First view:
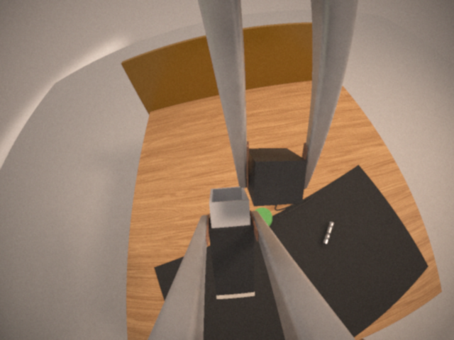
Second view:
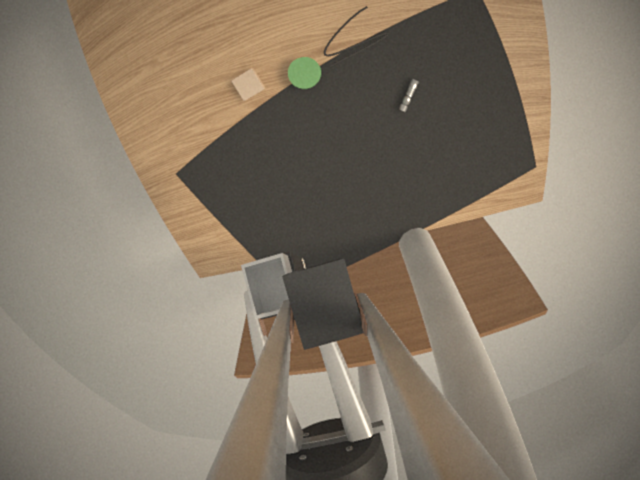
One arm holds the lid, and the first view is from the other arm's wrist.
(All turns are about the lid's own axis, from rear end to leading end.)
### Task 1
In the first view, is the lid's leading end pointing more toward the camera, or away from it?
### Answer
away
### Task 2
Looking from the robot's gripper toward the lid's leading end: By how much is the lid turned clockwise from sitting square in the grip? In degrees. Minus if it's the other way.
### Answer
-11
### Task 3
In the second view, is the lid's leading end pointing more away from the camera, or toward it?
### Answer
away
